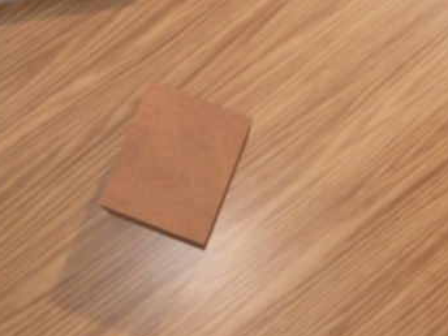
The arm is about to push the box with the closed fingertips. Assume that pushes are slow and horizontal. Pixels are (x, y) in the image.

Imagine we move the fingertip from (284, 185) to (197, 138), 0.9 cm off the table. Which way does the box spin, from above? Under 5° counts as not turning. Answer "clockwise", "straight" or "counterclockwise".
counterclockwise

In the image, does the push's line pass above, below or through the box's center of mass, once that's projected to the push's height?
Above it

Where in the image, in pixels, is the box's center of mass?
(178, 168)

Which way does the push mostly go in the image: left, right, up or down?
left
